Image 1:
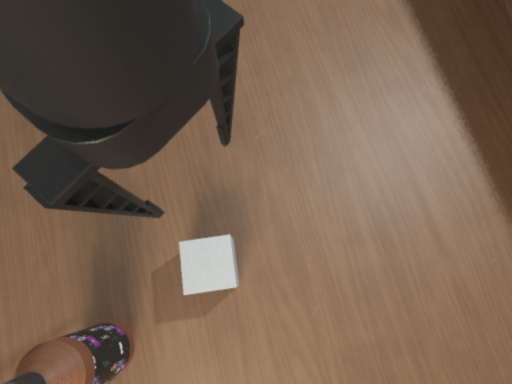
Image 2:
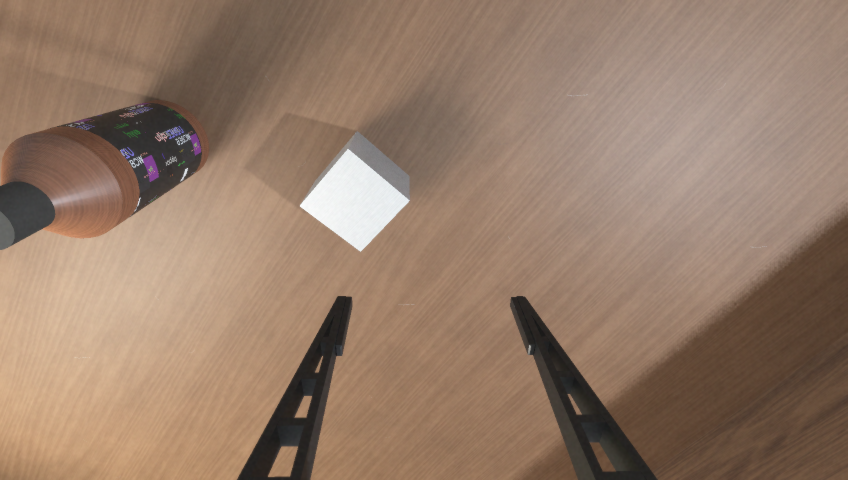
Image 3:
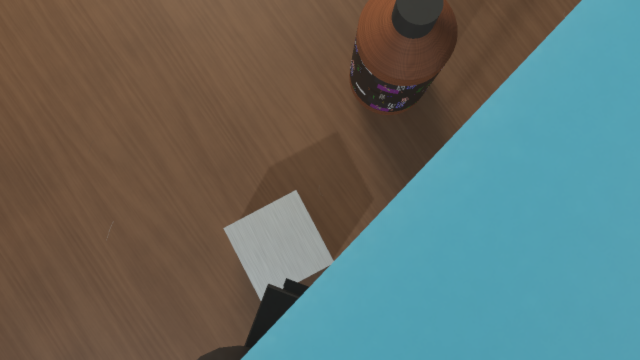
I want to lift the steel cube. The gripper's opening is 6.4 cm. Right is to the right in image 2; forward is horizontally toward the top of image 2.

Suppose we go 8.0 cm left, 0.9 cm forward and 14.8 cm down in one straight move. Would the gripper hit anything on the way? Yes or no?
No
